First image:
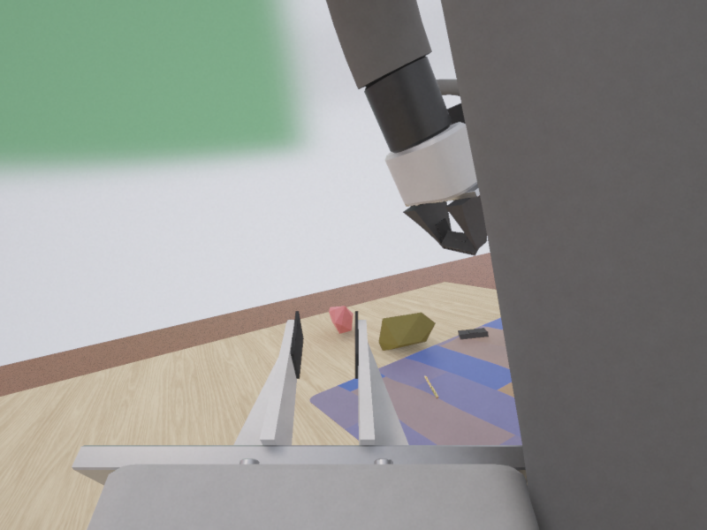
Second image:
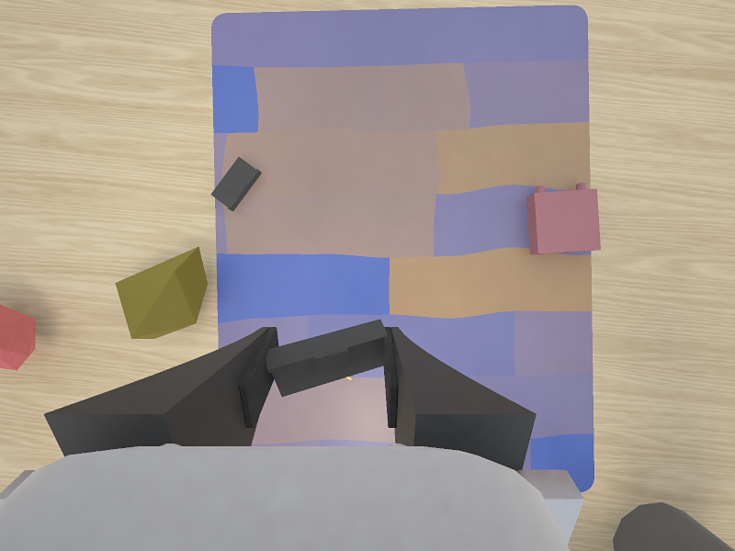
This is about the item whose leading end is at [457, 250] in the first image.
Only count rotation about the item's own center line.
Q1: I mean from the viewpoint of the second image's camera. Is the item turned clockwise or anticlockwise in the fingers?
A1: Anticlockwise

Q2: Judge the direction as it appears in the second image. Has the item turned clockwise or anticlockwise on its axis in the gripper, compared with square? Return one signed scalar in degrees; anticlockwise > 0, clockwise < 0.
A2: 19
